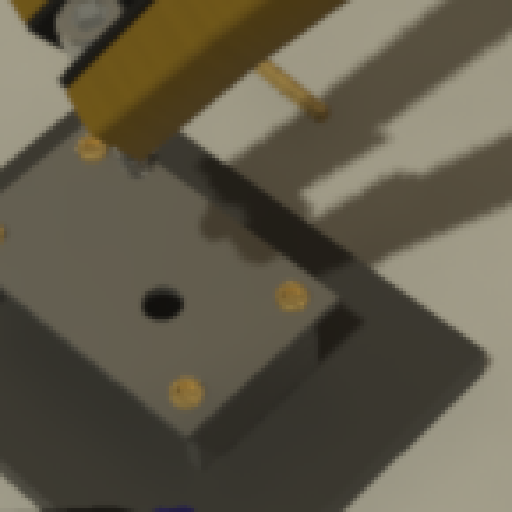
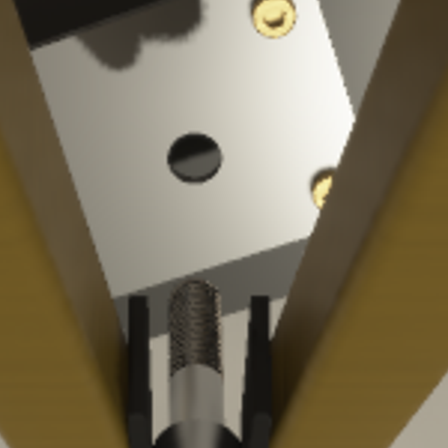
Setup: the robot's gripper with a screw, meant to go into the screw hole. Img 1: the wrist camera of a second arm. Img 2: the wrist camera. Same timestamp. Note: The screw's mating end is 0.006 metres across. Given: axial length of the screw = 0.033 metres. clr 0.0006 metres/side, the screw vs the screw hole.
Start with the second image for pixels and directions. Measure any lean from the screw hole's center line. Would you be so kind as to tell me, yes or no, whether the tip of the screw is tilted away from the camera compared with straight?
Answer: No
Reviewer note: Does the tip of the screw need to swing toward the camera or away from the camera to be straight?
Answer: The tip needs to swing 5.9° away from the camera.
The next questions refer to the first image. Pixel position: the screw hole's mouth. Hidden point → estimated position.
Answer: (162, 303)
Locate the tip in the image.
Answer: (138, 162)
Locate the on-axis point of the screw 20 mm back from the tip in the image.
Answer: (110, 78)
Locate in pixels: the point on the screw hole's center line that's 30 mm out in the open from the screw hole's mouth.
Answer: (143, 193)
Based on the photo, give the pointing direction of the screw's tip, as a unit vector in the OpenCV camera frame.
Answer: [0.15, 0.44, 0.88]
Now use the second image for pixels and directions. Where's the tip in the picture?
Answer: (195, 298)
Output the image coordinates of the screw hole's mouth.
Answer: (194, 158)
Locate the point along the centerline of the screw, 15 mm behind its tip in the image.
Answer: (196, 380)
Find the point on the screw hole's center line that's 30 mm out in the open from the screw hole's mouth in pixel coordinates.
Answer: (195, 267)
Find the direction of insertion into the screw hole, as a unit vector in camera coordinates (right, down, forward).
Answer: [0.01, -0.60, 0.80]
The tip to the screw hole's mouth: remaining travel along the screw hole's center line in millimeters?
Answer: 37.5 mm
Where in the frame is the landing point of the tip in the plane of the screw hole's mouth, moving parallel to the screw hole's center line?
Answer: (194, 158)
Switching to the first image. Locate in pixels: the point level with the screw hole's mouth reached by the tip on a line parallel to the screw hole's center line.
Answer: (162, 303)
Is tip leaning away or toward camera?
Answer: away
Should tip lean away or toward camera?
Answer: toward
